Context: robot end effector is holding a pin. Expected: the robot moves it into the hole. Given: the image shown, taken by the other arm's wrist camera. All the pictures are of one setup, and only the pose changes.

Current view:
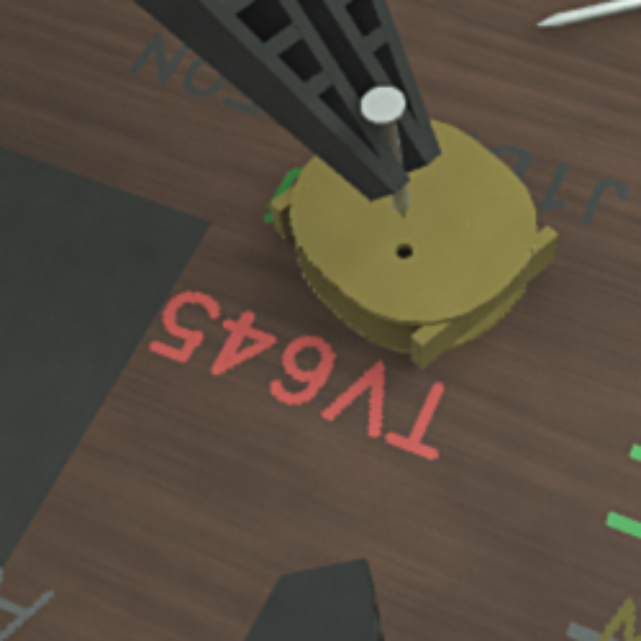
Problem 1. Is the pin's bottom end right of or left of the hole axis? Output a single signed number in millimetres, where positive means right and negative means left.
0
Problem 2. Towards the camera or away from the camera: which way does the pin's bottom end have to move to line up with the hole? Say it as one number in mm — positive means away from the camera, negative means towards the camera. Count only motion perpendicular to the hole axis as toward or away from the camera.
0
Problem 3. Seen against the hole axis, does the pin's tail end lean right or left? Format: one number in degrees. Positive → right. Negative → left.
-5
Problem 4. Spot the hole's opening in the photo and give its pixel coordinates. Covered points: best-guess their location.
(404, 250)
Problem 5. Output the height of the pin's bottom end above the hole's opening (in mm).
12 mm

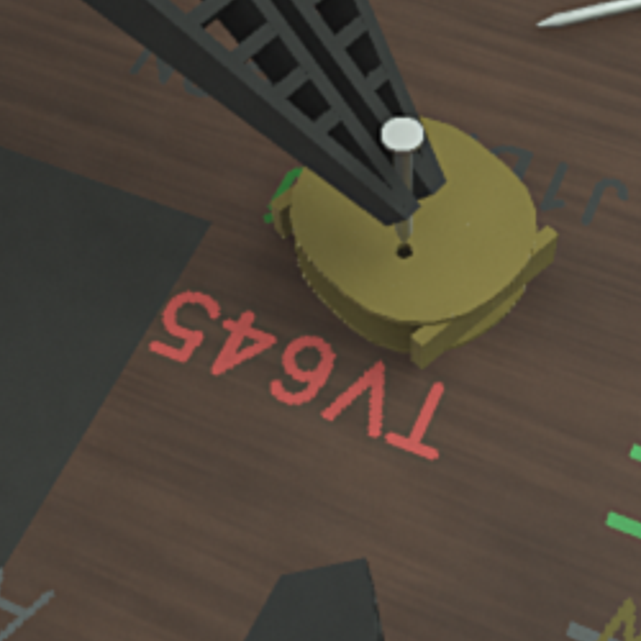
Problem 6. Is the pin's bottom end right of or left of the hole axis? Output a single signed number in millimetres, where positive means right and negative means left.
0
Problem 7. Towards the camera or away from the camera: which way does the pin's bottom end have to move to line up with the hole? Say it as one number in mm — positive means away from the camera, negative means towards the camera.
0
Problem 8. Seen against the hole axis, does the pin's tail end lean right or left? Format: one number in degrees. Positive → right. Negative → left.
0
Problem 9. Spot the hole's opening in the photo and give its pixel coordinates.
(404, 250)
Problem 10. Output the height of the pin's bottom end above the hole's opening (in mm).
2 mm

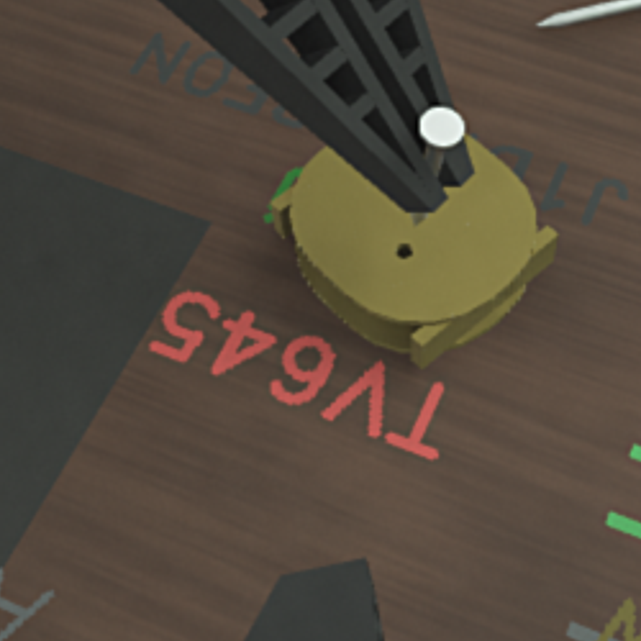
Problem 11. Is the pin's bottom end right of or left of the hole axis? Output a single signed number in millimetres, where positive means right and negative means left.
2
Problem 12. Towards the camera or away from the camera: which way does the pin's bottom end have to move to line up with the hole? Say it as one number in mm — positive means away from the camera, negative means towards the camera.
2
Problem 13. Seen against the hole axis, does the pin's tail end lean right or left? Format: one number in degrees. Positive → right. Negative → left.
7
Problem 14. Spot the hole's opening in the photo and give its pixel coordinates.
(404, 250)
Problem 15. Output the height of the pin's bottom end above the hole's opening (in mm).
11 mm

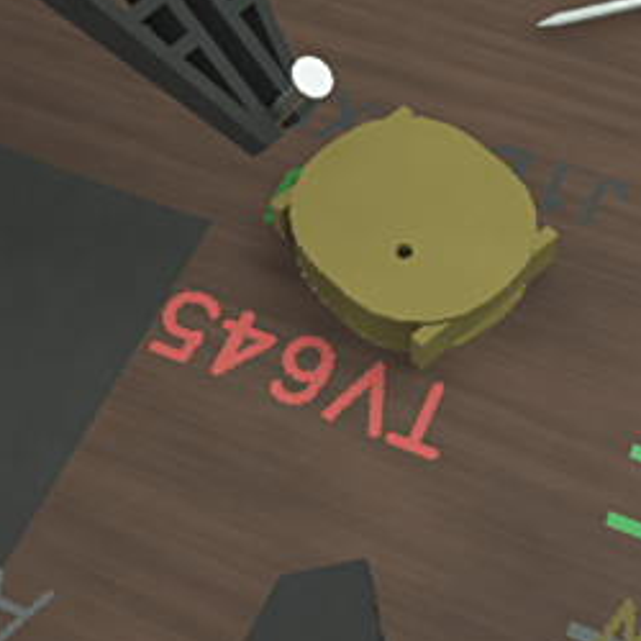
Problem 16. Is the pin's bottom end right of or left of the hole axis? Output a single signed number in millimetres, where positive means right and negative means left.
-29
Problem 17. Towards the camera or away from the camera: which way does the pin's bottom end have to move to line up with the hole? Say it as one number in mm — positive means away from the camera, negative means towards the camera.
-18
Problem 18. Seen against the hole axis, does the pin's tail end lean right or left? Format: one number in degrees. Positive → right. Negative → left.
27
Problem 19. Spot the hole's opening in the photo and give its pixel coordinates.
(404, 250)
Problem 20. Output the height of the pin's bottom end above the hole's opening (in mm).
13 mm

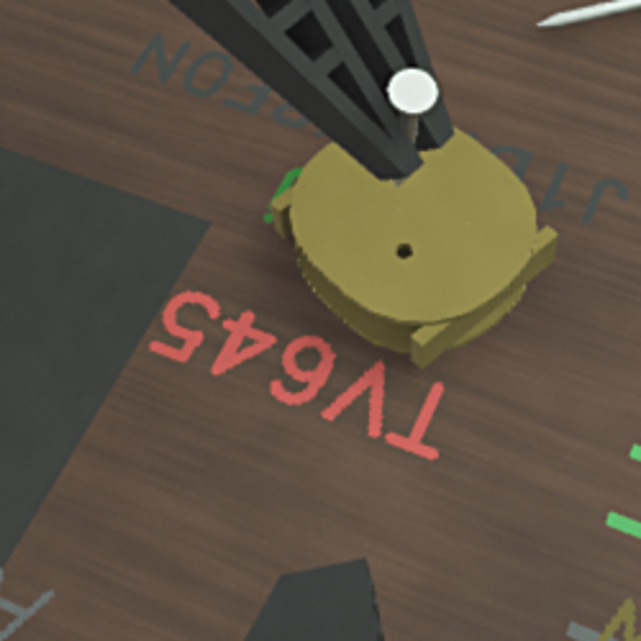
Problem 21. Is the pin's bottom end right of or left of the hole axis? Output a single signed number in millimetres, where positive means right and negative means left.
-1
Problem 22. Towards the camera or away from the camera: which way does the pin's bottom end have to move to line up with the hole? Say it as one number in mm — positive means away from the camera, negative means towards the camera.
3
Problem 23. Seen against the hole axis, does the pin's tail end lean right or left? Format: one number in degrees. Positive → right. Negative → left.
4
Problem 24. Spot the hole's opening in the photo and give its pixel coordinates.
(404, 250)
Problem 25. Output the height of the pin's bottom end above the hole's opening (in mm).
26 mm
